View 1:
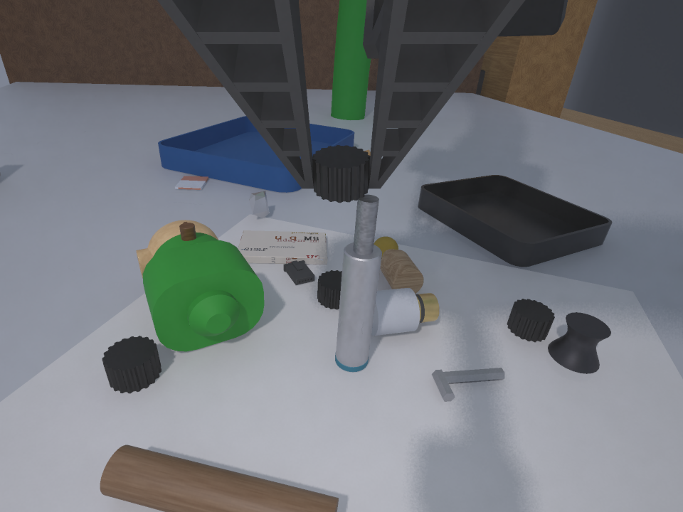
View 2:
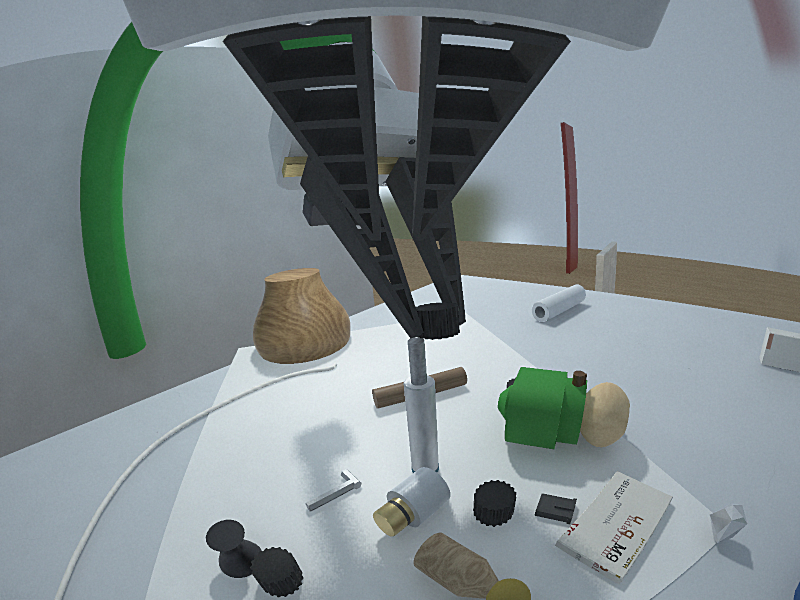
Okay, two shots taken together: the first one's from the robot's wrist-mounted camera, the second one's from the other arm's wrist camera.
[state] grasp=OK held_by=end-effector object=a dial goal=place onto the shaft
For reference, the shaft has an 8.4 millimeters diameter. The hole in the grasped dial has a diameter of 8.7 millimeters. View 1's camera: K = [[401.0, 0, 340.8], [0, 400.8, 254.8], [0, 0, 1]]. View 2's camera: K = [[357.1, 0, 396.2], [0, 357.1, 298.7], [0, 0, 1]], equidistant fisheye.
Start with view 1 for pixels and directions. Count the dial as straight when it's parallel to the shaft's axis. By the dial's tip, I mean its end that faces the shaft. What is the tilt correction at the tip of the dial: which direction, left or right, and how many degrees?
Left, 3°
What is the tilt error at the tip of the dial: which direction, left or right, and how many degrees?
Right, 3°
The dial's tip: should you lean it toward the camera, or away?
toward
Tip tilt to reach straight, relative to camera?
8° toward the camera.
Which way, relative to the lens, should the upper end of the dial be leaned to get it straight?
Away from the lens
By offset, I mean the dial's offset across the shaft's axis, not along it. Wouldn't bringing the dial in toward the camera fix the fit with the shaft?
Yes
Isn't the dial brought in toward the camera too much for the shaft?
No
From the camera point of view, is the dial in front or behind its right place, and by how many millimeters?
Behind, 3 mm
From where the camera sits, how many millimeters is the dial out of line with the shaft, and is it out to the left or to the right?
11 mm, to the left
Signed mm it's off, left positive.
11 mm
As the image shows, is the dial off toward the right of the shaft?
No
